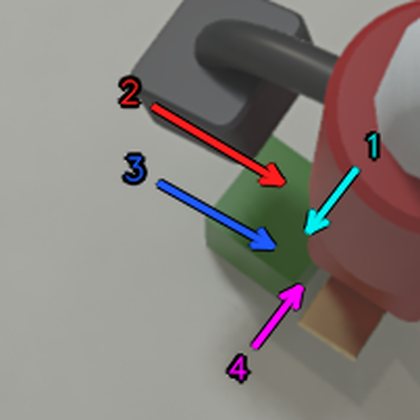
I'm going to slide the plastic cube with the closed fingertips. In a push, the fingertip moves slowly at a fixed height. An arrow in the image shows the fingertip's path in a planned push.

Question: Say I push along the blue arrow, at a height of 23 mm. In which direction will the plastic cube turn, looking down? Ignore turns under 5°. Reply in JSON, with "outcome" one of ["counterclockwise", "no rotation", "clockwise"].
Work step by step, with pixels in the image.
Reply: The push goes from (160, 183) to (271, 246).
In the image, it goes mostly right.
The center of mass is at (280, 222).
The push's line passes below the center of mass.
Pushing right, below the center of mass, turns it counterclockwise.
Answer: {"outcome": "counterclockwise"}
